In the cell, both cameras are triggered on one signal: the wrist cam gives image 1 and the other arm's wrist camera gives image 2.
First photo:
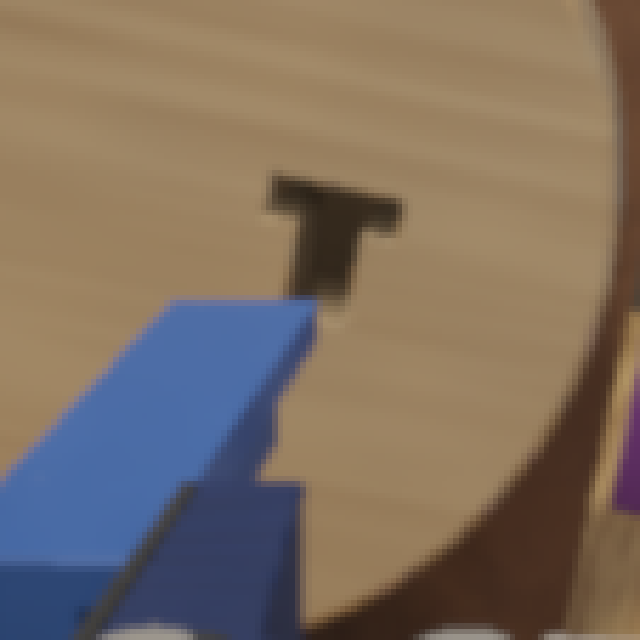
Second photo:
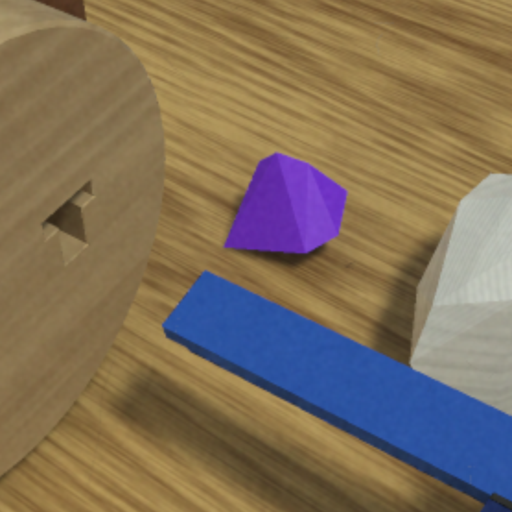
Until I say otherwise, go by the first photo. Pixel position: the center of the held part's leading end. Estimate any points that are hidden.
x=245, y=371

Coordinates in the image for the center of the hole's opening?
x=325, y=253

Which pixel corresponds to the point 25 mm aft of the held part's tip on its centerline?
x=188, y=451

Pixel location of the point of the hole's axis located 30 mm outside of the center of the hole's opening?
x=273, y=329

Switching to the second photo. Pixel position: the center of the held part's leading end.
x=189, y=317

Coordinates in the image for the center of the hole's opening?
x=72, y=228

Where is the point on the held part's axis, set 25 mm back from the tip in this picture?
x=316, y=381

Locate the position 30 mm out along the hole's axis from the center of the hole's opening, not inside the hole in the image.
x=211, y=298

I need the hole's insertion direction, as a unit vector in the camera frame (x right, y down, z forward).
[-0.77, -0.37, 0.51]

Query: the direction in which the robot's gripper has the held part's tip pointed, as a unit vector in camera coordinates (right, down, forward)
[-0.77, -0.36, 0.52]

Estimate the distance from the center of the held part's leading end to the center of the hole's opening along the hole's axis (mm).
26

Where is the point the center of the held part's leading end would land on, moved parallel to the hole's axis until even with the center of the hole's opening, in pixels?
x=68, y=255

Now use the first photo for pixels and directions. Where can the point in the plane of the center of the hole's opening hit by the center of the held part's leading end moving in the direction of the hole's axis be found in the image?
x=295, y=299

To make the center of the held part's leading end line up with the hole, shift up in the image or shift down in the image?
up

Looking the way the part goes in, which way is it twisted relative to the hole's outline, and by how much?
Counterclockwise, 11°

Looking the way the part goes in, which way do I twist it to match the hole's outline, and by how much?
Clockwise, 11°
